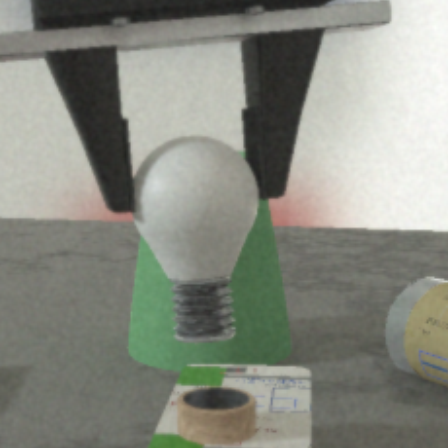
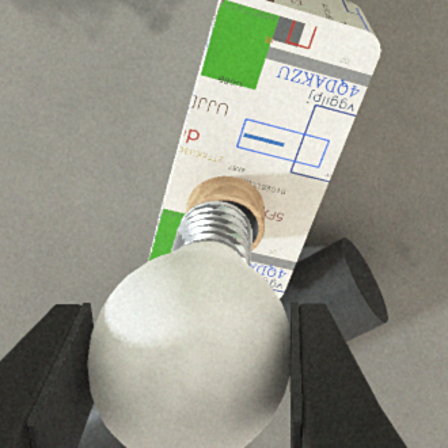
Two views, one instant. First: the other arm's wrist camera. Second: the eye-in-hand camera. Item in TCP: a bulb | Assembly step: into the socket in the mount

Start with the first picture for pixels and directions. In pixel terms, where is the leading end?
x=204, y=337
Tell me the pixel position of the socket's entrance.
x=216, y=398
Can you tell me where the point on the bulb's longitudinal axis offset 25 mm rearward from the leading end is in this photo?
x=197, y=245
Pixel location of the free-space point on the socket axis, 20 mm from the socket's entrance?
x=215, y=325
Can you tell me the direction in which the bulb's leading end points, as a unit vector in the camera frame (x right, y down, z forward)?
[0.09, 0.99, 0.11]
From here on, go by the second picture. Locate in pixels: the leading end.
x=215, y=231
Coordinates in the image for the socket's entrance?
x=224, y=228
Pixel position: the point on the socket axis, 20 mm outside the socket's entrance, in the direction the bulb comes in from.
x=220, y=282
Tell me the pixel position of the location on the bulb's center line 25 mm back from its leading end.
x=202, y=303
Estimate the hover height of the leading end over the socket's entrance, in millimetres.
14
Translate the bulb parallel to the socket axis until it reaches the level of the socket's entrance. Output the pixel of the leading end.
x=219, y=196
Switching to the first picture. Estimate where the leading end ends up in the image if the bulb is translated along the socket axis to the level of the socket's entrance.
x=205, y=387
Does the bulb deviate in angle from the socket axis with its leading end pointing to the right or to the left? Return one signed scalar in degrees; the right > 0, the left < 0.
3
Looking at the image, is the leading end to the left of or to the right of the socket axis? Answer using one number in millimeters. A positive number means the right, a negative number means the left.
-3
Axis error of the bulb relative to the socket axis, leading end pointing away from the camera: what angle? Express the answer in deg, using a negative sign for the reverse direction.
-4
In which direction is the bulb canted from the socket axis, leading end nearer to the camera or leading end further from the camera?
Nearer
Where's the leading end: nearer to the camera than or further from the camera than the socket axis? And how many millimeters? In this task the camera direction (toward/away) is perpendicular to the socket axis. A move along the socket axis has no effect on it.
9 mm further
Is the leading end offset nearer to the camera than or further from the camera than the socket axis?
Further
